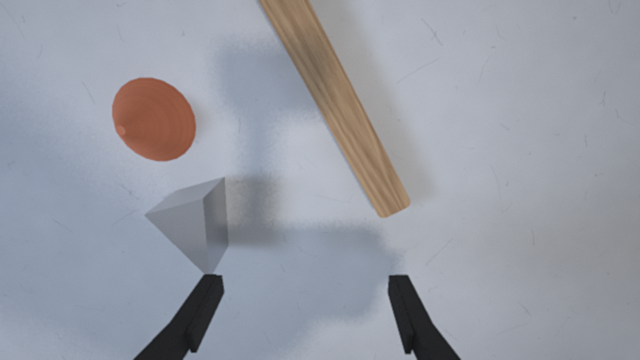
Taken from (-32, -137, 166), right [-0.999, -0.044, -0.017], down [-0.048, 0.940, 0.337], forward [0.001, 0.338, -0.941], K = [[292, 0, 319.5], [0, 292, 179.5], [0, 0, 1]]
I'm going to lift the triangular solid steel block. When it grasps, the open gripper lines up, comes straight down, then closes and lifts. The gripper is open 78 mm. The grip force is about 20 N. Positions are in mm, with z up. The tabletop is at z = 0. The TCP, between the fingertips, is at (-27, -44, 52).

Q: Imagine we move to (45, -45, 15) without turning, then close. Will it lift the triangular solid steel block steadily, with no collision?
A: Yes.

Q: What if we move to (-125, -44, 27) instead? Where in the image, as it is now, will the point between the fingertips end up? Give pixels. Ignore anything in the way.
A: (485, 261)

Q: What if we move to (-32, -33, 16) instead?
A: (317, 258)

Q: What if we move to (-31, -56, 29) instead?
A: (316, 236)
